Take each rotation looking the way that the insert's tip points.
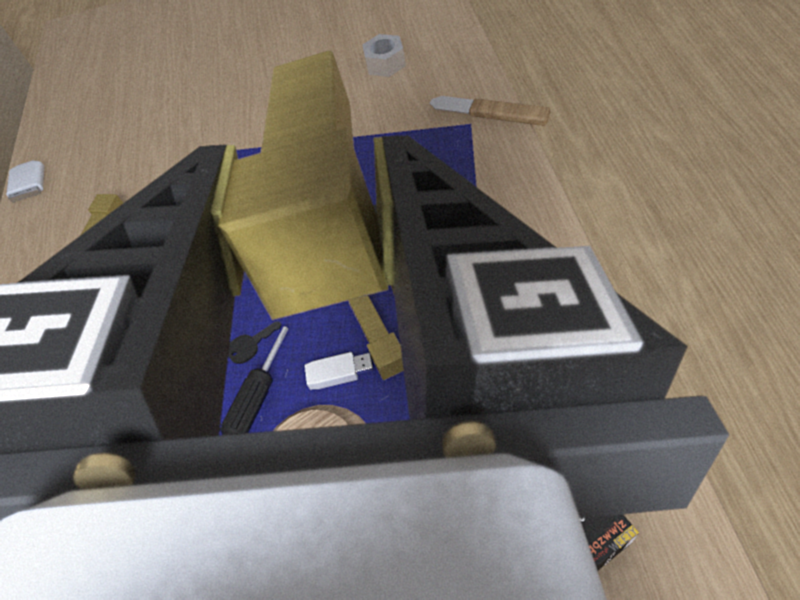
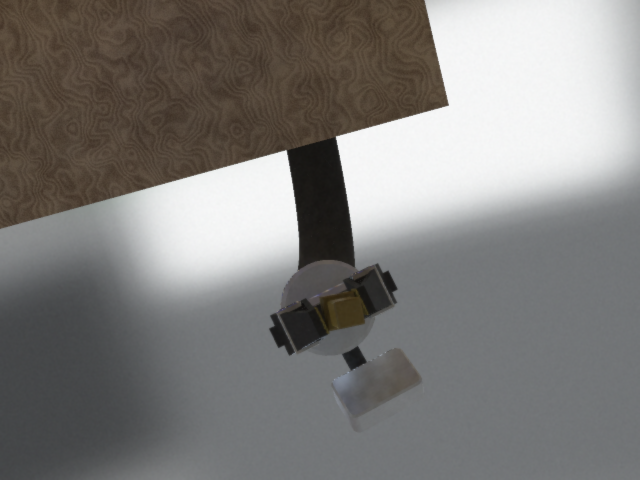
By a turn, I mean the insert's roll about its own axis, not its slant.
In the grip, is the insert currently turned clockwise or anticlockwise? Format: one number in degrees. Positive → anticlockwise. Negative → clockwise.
14.1
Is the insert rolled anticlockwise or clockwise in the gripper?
anticlockwise
